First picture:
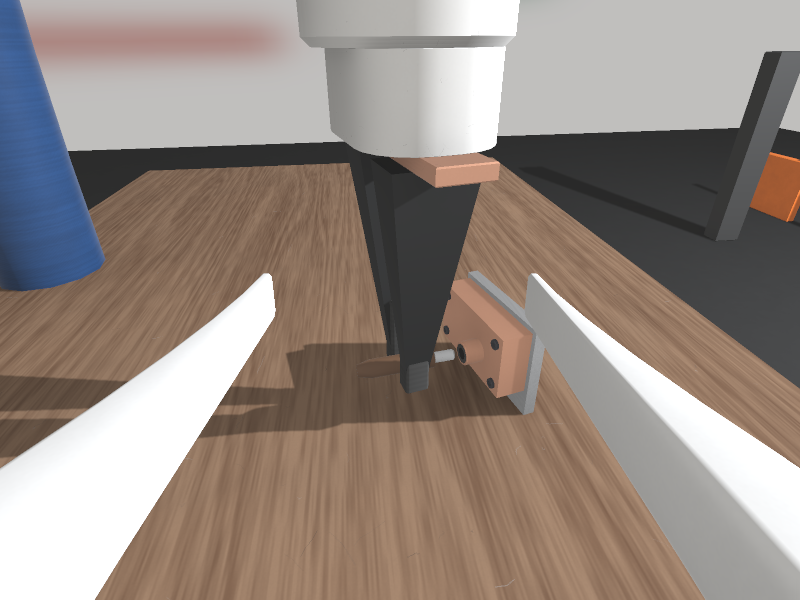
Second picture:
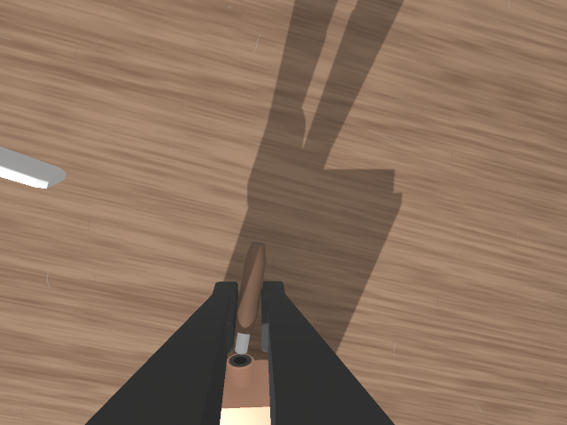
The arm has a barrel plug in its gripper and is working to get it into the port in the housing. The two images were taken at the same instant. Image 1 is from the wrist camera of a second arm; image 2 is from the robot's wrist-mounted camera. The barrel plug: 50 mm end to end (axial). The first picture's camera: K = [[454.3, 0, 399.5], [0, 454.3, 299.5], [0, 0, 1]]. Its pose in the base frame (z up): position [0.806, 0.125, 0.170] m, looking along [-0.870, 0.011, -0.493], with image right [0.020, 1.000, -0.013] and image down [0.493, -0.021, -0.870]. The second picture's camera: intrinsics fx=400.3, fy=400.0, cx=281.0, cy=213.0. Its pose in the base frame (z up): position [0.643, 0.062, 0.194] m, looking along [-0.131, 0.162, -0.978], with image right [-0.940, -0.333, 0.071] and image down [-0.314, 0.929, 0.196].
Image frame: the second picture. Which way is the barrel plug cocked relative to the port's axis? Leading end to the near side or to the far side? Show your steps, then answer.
Leading end at [240, 352]
50 mm back along its center line: [258, 243]
If it were straight, that would be at [239, 244]
The difference has a component of 1.6 px to the far side
At about 0.64 px/mm, that's 1.6 / 0.64 = 2.5 mm
Its tail end leans asin(2.5 / 50) = 3° that way, so its leading end points to the near side
Answer: near side
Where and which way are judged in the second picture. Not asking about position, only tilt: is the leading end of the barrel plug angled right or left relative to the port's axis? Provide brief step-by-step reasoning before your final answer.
Leading end at [240, 352]
50 mm back along its center line: [258, 243]
If it were straight, that would be at [239, 244]
The difference has a component of 18.8 px right
At about 2.36 px/mm, that's 18.8 / 2.36 = 8.0 mm
Its tail end leans asin(8.0 / 50) = 9° that way, so its leading end points left
Answer: left
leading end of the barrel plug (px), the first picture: [453, 354]
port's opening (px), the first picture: [461, 353]
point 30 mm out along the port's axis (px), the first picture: [407, 366]
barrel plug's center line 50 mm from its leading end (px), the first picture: [357, 371]
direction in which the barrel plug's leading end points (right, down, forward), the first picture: [0.98, -0.15, 0.13]
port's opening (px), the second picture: [240, 360]
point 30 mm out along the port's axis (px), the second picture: [239, 297]
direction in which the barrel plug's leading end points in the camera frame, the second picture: [-0.16, 0.98, 0.13]
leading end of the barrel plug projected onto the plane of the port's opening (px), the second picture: [240, 361]
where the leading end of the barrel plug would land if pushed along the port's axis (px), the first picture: [461, 352]
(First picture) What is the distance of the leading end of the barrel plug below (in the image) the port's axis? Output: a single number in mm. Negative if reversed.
-0.7
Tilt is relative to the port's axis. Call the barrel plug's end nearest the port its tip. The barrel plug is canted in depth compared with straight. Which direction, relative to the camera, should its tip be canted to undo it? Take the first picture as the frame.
Away from the camera
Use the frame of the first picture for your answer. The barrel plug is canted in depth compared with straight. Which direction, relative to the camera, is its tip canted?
Toward the camera
